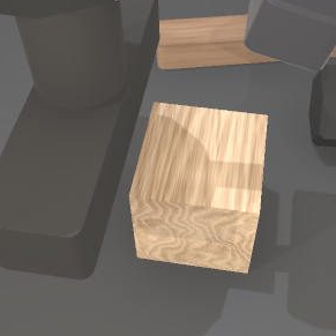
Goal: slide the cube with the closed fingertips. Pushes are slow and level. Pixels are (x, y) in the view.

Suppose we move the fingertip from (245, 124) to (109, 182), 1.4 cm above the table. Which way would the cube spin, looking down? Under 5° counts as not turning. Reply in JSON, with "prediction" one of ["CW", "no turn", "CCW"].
{"prediction": "CCW"}
